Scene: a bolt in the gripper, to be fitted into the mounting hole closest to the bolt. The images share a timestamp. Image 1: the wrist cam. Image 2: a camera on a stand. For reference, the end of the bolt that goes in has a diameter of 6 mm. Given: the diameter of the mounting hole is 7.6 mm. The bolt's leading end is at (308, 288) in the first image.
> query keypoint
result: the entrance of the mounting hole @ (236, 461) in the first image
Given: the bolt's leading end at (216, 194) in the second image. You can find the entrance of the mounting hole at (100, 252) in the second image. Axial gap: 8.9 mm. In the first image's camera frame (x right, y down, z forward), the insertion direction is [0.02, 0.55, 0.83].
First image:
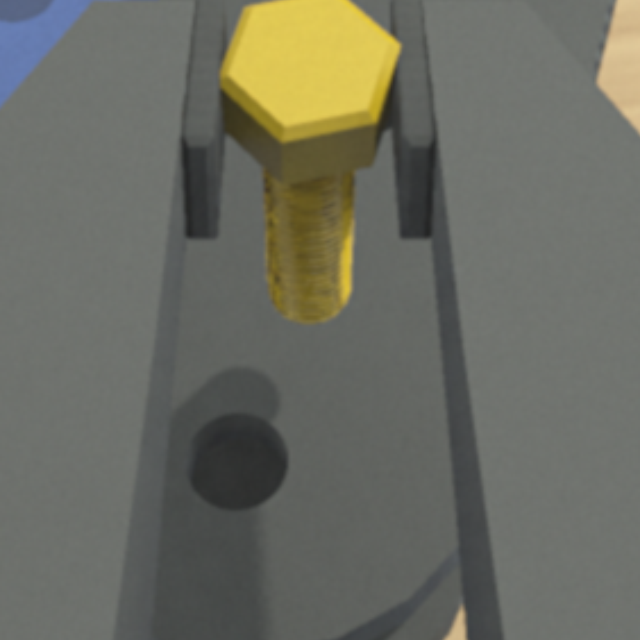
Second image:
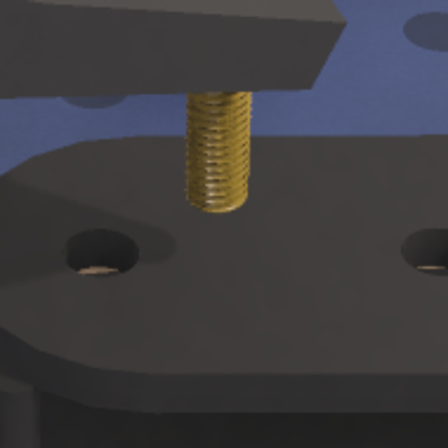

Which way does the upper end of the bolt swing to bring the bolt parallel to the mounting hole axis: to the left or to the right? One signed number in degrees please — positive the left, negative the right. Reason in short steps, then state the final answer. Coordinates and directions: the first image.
Leading end at (308, 288)
30 mm back along its center line: (308, 61)
If it were straight, that would be at (297, 41)
The difference has a component of 9.5 px to the right
At about 17.53 px/mm, that's 9.5 / 17.53 = 0.5 mm
Its upper end leans asin(0.5 / 30) = 1° that way, so its leading end points to the left
=> 1

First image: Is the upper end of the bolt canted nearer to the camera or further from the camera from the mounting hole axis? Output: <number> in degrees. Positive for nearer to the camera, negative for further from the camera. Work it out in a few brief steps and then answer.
Leading end at (308, 288)
30 mm back along its center line: (308, 61)
If it were straight, that would be at (297, 41)
The difference has a component of 20.6 px nearer to the camera
At about 14.25 px/mm, that's 20.6 / 14.25 = 1.4 mm
Its upper end leans asin(1.4 / 30) = 3° that way, so its leading end points further from the camera
=> 3

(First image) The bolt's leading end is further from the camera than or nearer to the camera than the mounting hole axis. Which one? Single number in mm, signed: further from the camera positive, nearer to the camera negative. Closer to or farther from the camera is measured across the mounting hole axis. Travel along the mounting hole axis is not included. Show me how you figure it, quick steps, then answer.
The first image: leading end at (308, 288), mounting hole at (236, 461)
The second image: leading end at (216, 194), mounting hole at (100, 252)
Let g be the gap along the axis, d the offset away from the first image's camera, and s the offset to the right in the first image
s ≈ 6.3 mm
In the first image it looks 11.2 mm out along the axis: 0.39 g + 0.92 d - 0.06 s = 11.2
In the second image it looks 5.8 mm out along the axis: 0.79 g + 0.26 d - 0.56 s = 5.8
Solving: g = 8.9 mm, d = 8.8 mm
=> 8.8
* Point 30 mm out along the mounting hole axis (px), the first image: (207, 262)
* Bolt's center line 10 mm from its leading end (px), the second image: (218, 109)
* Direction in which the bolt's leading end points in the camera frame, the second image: [0.05, 0.74, 0.67]
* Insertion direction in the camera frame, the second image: [0.01, 0.76, 0.65]
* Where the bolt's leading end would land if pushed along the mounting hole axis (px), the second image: (211, 268)
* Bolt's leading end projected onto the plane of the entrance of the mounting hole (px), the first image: (311, 343)

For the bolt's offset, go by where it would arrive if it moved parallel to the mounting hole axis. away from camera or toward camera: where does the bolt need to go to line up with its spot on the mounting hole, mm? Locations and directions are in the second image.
away from camera, 1.7 mm
